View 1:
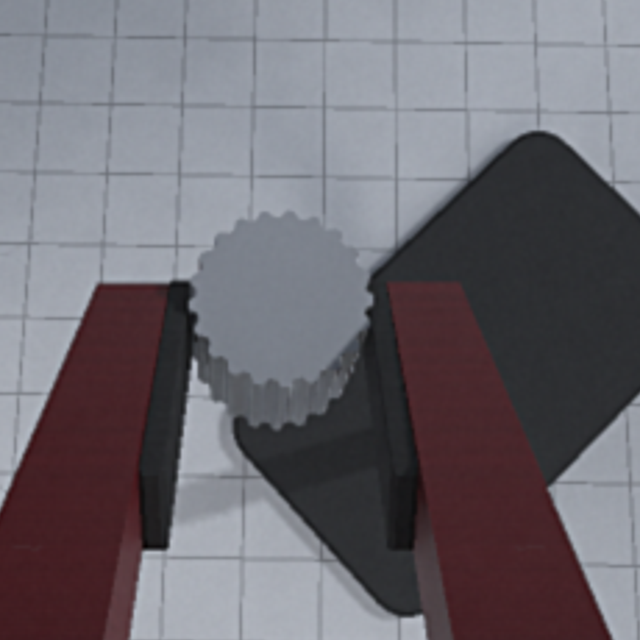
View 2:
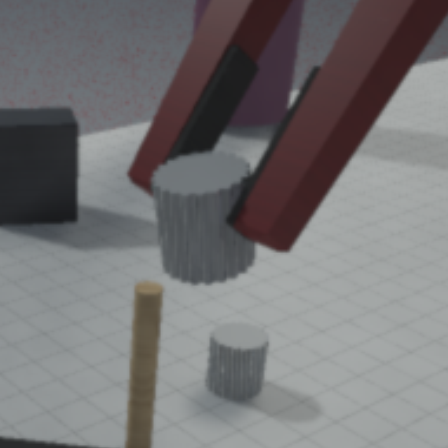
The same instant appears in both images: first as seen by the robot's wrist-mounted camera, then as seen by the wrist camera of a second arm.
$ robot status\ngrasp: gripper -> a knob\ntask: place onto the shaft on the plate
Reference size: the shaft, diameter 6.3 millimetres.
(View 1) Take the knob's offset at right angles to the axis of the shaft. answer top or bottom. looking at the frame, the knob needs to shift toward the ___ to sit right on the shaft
bottom
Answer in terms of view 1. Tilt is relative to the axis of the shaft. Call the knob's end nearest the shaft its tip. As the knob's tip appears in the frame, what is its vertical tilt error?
Tip tilted down
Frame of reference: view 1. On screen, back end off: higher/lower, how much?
Higher, 11°
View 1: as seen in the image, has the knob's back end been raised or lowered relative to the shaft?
it's been raised.
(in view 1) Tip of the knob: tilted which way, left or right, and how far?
3° to the left
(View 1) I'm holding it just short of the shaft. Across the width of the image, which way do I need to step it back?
To the right.
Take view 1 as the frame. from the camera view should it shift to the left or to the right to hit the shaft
to the right
